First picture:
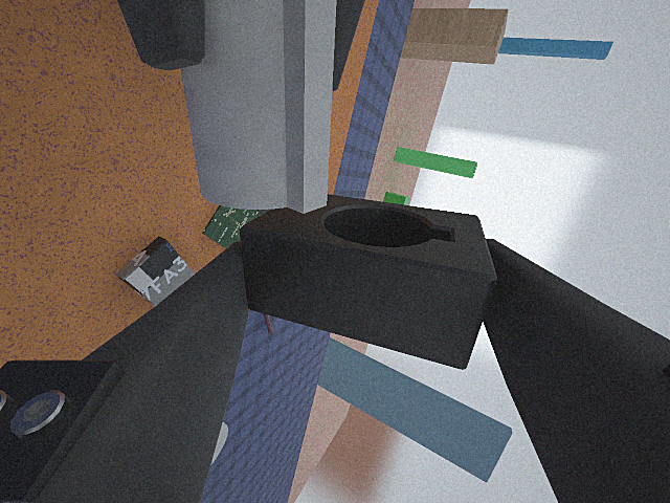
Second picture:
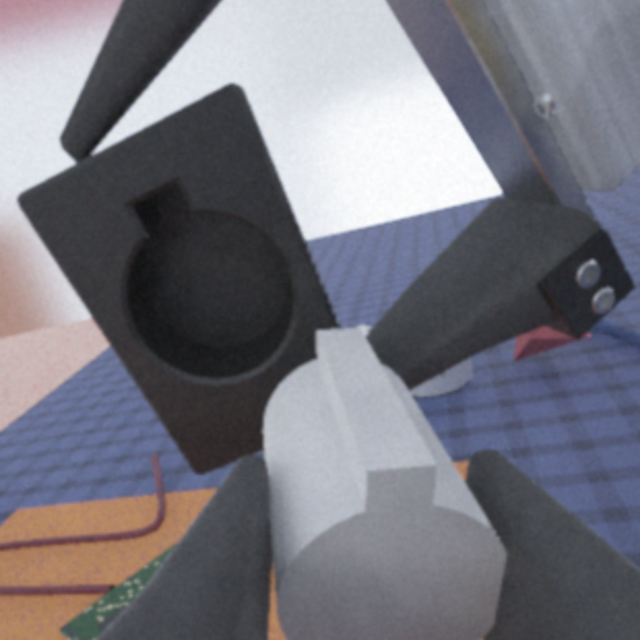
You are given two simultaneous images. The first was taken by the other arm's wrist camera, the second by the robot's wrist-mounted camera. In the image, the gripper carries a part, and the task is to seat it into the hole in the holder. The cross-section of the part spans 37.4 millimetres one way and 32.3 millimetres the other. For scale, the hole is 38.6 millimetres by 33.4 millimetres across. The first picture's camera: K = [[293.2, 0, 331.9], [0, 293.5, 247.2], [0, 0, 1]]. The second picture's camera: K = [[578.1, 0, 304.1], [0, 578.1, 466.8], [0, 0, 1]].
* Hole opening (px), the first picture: (377, 222)
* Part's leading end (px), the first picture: (261, 189)
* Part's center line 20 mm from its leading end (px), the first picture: (256, 112)
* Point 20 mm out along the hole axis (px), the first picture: (385, 155)
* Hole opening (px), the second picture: (211, 304)
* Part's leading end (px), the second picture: (339, 427)
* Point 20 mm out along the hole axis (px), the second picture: (204, 340)
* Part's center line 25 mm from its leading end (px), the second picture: (360, 492)
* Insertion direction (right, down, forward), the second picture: [-0.07, -0.55, 0.83]
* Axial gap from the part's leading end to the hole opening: 9.7 mm
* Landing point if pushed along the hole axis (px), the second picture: (334, 406)
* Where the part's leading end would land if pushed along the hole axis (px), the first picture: (263, 220)

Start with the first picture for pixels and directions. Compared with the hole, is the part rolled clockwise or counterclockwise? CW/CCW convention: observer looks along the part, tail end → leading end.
Clockwise

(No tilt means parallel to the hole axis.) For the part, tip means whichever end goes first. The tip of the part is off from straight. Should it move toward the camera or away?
toward

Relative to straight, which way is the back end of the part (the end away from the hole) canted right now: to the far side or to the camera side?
Camera side

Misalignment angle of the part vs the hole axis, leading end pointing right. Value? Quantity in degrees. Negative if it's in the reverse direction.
-1

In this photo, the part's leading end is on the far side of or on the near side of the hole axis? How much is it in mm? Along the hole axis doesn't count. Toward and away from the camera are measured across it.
1.8 mm to the near side

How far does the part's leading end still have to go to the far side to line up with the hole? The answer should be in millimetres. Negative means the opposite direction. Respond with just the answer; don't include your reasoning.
1.8

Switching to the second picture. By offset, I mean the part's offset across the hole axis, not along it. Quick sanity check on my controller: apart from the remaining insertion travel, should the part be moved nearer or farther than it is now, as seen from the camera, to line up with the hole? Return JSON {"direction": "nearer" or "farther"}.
{"direction": "nearer"}
